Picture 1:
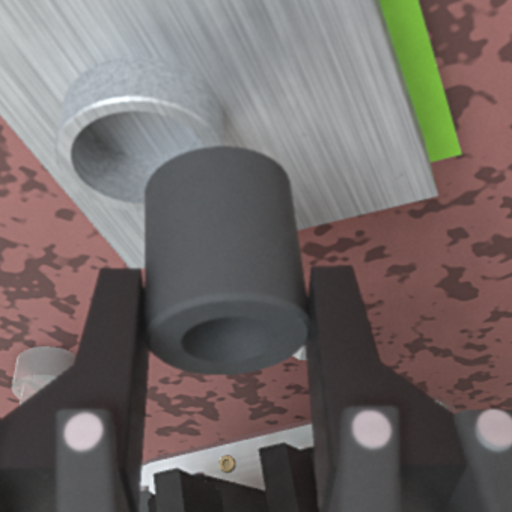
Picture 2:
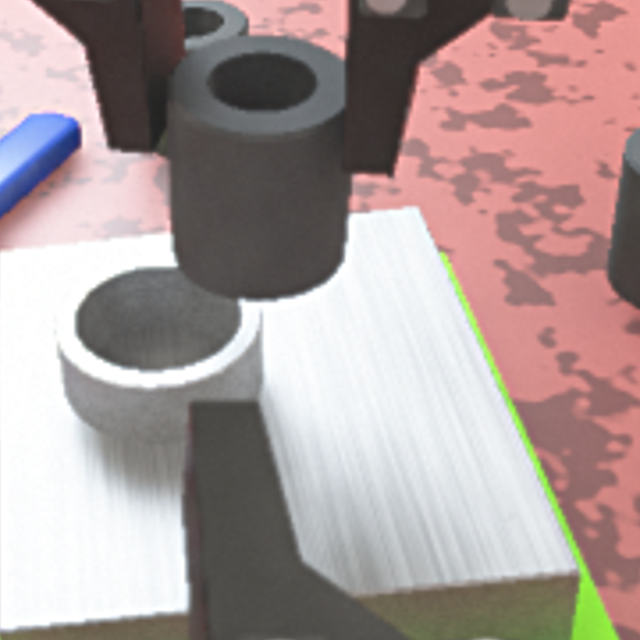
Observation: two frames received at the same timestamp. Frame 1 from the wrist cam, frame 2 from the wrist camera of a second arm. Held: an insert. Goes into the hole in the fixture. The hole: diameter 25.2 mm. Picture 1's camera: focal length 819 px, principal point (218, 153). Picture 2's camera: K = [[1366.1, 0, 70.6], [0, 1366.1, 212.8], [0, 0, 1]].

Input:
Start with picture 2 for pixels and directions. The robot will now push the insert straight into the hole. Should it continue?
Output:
No. Swing the insert's tail end 2 deg left and 4 deg to the far side, pivoting on its leading end. Move the insert 15.1 mm left. Then guide it straight in.
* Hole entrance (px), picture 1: (139, 160)
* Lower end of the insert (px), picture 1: (218, 194)
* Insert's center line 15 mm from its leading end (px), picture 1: (223, 269)
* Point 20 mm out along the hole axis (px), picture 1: (131, 248)
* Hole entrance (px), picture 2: (157, 315)
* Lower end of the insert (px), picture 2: (258, 243)
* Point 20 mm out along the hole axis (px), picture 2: (147, 204)
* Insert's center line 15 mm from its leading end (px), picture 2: (260, 157)
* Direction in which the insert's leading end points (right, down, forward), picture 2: [0.07, 0.78, 0.62]
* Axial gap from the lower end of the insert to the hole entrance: 12.1 mm
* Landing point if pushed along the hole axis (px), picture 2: (260, 309)
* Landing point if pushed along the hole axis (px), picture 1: (217, 142)
